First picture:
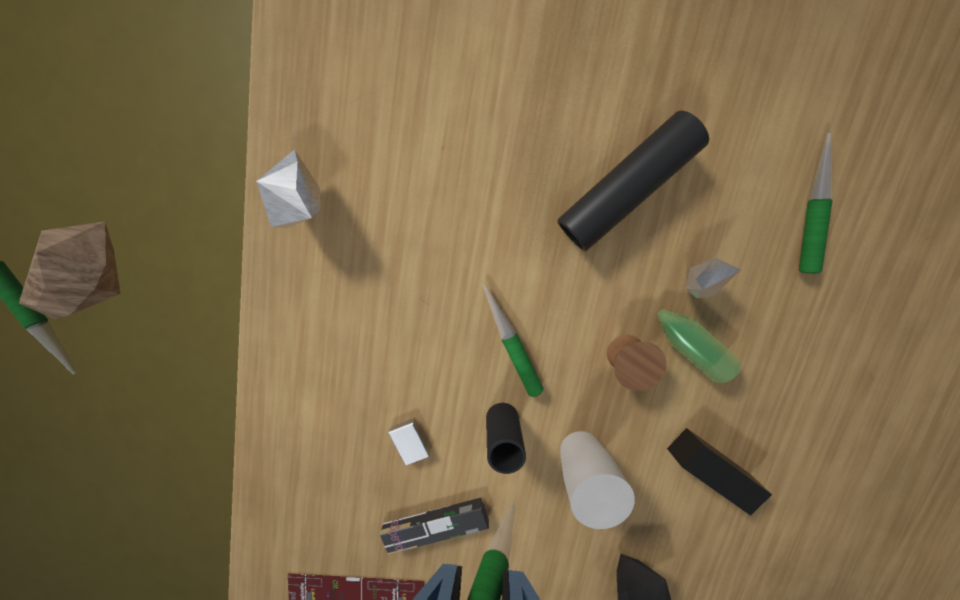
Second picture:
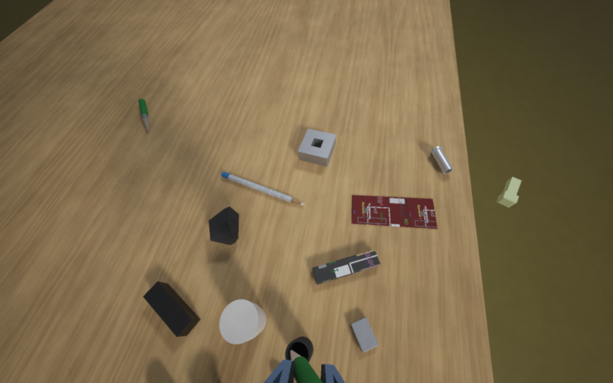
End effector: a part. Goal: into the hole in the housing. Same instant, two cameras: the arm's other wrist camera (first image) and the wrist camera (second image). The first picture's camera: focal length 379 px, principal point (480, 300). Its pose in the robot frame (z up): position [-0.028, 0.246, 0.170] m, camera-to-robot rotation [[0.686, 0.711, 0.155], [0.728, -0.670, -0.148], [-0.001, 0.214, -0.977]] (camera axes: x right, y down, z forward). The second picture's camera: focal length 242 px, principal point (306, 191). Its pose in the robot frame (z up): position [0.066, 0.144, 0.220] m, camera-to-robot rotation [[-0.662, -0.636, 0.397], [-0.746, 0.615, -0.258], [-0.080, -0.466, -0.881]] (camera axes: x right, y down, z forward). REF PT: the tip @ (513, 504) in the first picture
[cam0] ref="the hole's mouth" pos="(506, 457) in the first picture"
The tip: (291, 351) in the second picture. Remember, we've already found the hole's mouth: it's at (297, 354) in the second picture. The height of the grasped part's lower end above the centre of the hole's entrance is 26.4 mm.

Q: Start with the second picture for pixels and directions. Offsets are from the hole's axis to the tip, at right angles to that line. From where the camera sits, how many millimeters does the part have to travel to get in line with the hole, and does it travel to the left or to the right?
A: 1.2 mm, to the right
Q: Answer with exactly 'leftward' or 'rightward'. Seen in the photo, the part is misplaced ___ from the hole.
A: leftward
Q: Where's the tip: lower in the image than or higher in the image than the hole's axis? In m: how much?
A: 0.0043 m higher
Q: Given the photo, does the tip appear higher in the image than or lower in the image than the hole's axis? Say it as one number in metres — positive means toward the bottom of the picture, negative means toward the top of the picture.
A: -0.0043
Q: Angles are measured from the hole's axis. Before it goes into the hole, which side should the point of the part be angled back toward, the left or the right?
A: It should be angled back toward the right.
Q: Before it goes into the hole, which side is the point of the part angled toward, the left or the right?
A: It's angled toward the left.
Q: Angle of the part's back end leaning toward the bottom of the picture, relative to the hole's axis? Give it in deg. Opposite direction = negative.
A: +6.7
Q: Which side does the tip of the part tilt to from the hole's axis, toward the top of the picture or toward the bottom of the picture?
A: up
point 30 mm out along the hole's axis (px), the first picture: (511, 502)
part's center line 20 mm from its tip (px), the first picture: (503, 537)
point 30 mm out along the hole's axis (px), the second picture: (292, 360)
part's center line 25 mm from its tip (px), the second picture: (297, 362)
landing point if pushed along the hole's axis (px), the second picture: (296, 347)
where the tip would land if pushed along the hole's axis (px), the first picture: (509, 465)
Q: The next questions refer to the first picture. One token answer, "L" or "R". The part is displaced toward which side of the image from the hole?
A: R
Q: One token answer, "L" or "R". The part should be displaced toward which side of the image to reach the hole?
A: L
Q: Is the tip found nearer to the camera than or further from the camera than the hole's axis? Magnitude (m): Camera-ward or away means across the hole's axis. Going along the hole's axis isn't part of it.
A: 0.0044 m further
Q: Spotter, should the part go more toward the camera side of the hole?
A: Yes
